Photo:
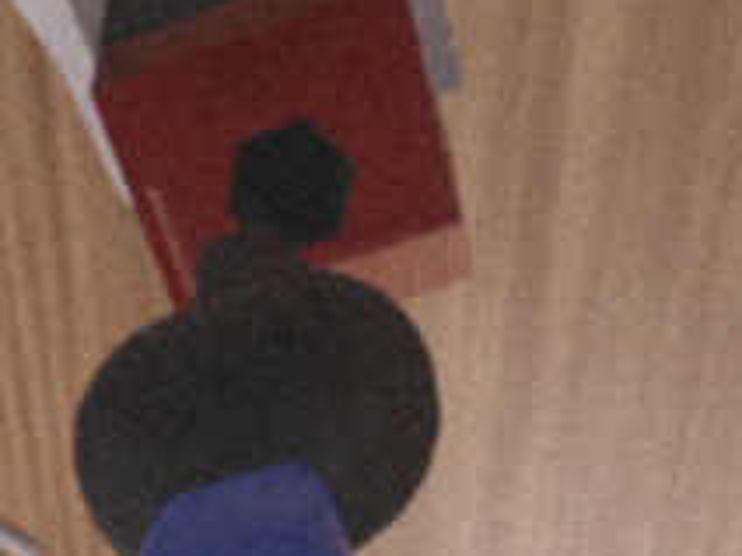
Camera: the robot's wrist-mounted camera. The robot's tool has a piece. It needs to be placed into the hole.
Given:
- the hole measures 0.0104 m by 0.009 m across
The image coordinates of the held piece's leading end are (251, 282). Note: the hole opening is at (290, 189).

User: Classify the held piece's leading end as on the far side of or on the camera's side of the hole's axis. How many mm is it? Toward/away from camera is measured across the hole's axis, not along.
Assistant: camera's side, 2.0 mm
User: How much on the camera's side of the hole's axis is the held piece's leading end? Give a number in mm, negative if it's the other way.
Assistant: 2.0
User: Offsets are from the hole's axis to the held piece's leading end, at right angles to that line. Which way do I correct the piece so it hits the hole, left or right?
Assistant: right
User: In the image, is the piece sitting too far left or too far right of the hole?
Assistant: Left
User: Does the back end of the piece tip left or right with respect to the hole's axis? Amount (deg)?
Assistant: right, 1 degree
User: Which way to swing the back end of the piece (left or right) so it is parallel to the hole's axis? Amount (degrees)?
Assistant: left, 1 degree
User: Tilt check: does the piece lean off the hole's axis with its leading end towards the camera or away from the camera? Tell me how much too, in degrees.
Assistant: towards, 1 degree
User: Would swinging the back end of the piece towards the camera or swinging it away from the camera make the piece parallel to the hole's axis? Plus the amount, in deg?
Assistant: towards, 1 degree
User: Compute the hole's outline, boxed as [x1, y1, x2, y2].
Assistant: [228, 121, 352, 253]
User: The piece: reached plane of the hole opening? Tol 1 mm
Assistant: no
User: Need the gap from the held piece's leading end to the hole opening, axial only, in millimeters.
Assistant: 19.6 mm
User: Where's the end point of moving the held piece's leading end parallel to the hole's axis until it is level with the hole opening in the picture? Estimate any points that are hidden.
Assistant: (252, 163)
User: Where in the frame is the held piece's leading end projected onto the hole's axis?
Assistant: (293, 310)
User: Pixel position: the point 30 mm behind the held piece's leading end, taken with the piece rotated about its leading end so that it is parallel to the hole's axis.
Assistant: (248, 530)
